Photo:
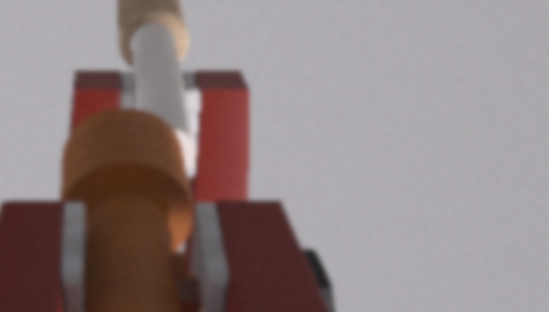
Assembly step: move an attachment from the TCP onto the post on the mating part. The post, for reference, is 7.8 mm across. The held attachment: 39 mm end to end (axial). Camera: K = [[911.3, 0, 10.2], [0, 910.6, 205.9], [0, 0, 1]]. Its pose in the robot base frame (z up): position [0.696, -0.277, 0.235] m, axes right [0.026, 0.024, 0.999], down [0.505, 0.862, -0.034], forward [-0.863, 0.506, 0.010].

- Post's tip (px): (167, 154)
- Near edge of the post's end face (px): (166, 129)
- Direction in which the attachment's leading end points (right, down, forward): [0.07, -0.57, 0.82]
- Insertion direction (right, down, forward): [0.09, -0.51, 0.86]
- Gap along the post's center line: 0.8 mm
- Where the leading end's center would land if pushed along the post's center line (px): (122, 157)
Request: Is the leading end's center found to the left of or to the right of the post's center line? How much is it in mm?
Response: 6.3 mm left
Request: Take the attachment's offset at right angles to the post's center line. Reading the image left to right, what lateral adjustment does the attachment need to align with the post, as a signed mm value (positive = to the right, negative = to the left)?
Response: +6.3 mm
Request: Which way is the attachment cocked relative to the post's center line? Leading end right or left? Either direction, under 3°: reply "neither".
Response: neither
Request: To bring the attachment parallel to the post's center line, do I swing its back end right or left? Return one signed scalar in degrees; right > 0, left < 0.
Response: -1
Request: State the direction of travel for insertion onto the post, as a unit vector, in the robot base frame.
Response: [-0.99, 0.00, 0.11]
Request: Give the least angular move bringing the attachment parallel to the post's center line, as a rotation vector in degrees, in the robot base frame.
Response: [-1, 1, -5]
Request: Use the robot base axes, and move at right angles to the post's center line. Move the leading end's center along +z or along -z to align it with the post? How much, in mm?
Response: 6.3 mm +z
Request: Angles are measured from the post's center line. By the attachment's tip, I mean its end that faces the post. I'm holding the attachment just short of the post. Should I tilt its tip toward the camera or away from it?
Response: Away from the camera.
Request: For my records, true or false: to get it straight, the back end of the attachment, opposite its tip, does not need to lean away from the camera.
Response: True
